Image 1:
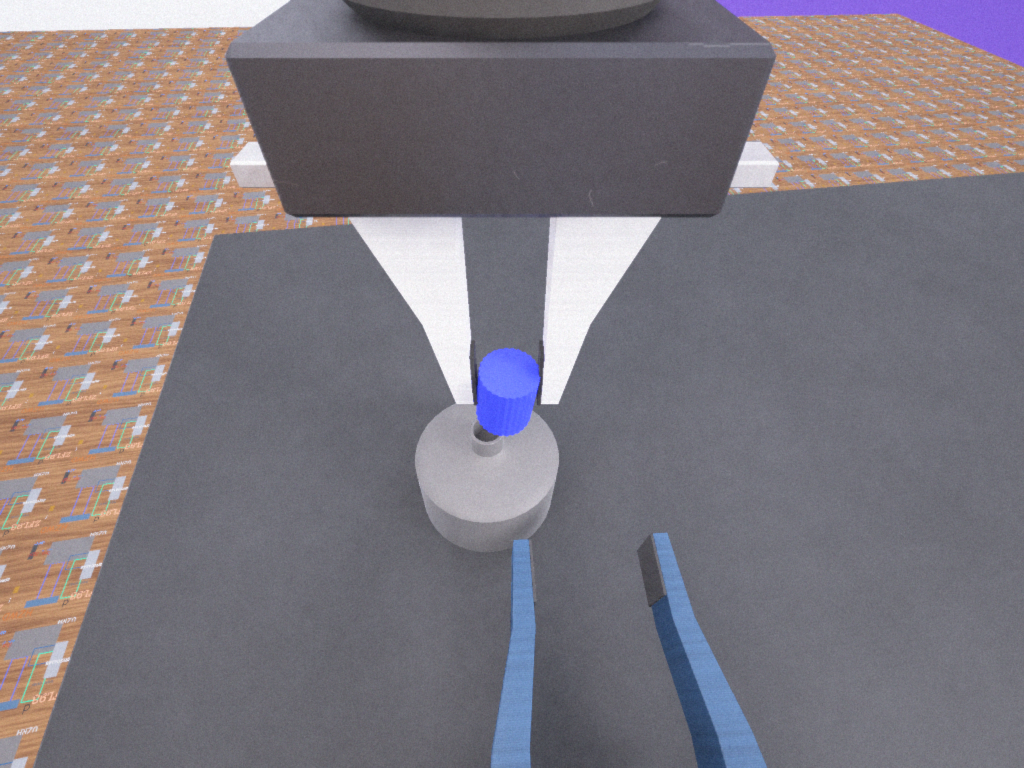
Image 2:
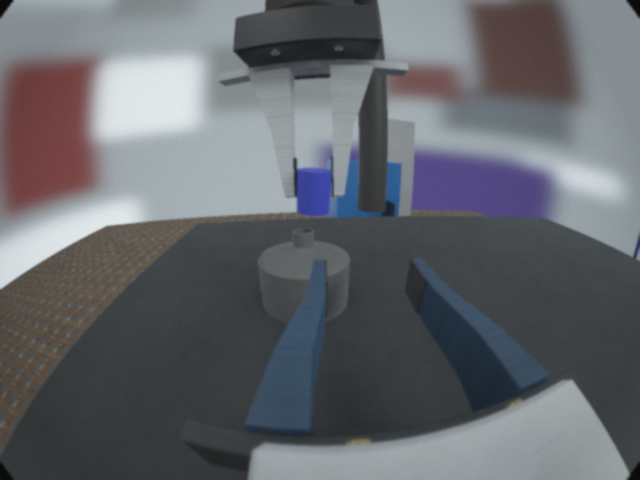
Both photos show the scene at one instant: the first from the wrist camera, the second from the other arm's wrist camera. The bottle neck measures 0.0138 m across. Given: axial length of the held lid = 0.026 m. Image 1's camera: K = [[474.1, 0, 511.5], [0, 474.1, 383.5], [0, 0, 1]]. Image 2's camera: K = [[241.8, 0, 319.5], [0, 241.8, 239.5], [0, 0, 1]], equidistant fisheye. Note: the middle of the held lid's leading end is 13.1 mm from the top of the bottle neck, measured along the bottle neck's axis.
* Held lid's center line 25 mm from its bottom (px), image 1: (509, 373)
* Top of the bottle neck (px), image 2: (303, 230)
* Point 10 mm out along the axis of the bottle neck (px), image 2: (302, 215)

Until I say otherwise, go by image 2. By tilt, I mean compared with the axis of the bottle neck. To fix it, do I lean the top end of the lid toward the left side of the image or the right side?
Left side

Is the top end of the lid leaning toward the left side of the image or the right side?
Right side
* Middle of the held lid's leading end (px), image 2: (312, 210)

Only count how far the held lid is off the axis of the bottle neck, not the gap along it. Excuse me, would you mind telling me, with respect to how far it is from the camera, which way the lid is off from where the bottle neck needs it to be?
Too near the camera

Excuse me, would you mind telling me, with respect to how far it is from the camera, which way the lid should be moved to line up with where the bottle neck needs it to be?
Farther from the camera
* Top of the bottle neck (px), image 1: (487, 429)
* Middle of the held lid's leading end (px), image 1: (503, 412)
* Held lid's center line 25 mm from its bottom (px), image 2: (314, 170)

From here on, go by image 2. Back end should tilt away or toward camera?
away

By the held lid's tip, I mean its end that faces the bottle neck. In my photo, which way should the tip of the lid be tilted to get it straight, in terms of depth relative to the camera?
Toward the camera
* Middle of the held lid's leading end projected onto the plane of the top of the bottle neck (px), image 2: (312, 231)
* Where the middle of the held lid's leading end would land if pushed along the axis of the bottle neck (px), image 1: (502, 431)
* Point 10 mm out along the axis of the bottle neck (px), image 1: (486, 414)

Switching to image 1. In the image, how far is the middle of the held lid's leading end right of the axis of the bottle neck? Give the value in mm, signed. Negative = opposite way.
6

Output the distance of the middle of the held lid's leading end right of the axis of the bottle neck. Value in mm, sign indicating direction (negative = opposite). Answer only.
6
